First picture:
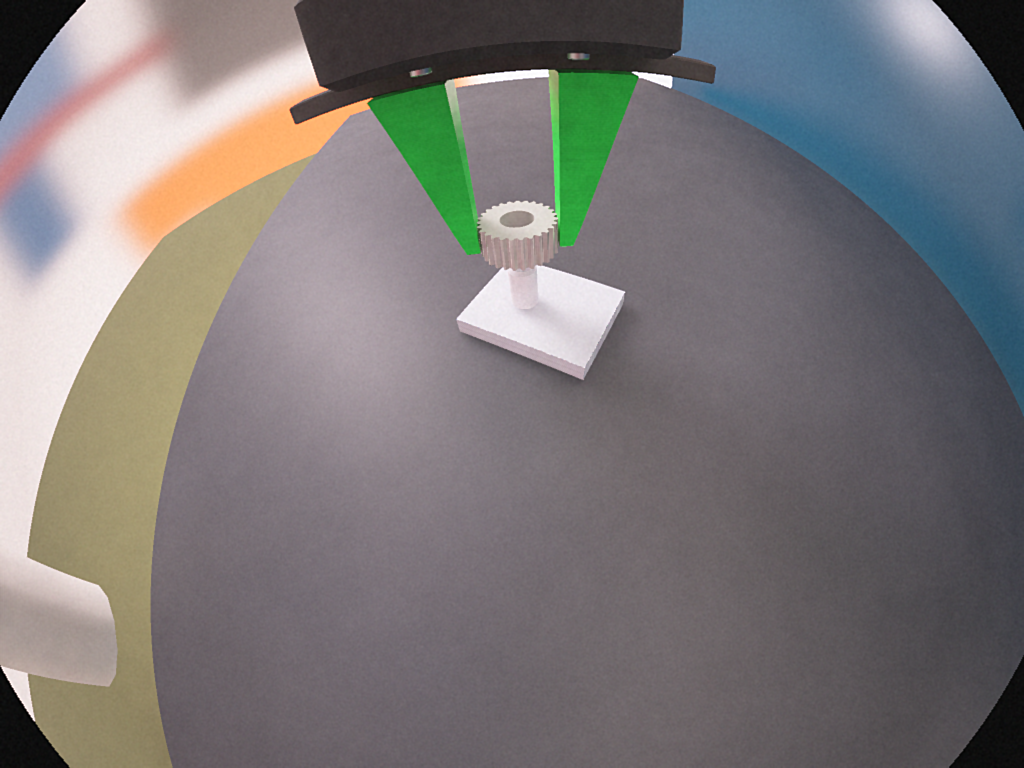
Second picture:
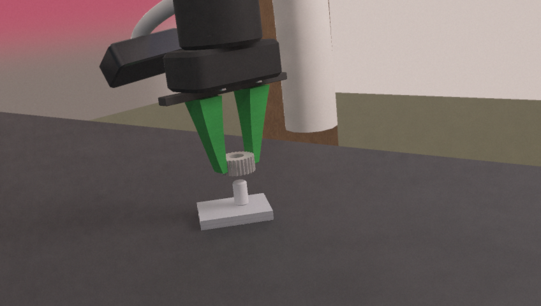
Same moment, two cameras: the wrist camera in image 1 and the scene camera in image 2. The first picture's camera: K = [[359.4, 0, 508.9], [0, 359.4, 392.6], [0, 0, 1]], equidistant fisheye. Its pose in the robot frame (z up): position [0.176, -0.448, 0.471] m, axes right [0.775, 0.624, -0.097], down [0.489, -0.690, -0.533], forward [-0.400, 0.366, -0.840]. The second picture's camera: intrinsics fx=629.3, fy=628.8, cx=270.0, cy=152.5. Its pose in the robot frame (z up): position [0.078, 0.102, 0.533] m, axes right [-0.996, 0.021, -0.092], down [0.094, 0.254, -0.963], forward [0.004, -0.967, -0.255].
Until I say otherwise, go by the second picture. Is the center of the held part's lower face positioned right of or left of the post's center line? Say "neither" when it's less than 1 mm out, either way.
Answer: neither

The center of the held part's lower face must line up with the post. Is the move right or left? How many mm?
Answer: 0 mm

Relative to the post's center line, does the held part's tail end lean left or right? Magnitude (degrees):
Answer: 0°
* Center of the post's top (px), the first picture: (521, 265)
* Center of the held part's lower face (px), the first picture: (519, 247)
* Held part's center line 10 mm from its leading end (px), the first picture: (517, 224)
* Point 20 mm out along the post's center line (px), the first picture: (517, 219)
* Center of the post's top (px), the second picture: (239, 181)
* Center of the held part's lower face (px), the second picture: (238, 171)
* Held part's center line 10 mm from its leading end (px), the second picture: (236, 158)
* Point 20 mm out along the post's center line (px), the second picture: (236, 156)
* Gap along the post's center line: 8 mm
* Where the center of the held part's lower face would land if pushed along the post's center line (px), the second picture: (239, 180)
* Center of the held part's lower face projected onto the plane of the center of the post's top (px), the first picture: (521, 265)
